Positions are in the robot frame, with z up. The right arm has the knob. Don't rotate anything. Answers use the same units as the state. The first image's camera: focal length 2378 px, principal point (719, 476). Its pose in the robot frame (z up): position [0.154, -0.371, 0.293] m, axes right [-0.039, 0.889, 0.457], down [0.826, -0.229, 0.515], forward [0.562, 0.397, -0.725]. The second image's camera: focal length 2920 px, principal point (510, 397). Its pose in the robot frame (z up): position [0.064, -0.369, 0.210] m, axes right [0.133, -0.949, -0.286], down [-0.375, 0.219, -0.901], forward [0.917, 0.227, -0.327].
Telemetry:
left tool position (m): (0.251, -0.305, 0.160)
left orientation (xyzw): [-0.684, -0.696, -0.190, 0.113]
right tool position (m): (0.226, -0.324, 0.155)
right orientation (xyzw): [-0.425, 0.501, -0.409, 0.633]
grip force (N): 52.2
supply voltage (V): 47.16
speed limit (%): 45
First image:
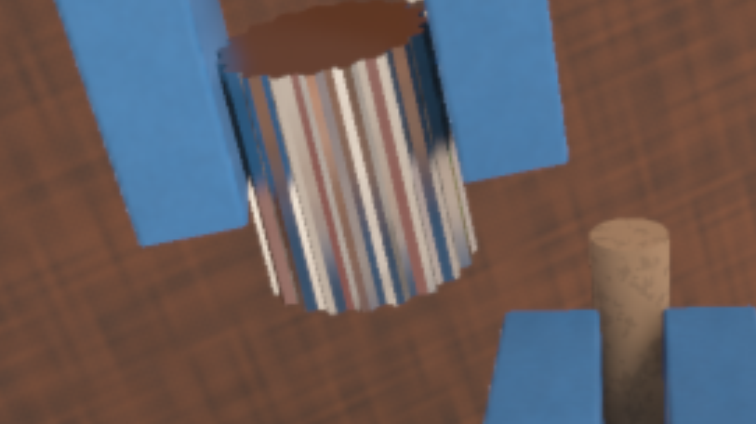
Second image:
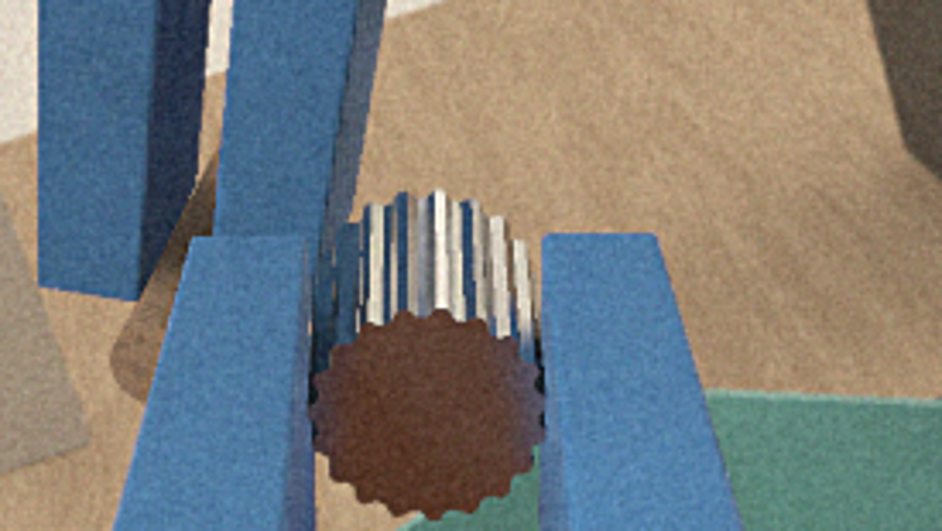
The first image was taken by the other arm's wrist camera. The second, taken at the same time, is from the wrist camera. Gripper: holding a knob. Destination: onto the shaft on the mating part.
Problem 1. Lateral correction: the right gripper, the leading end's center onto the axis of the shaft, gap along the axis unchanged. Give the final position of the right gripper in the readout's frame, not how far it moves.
(0.226, -0.304, 0.154)
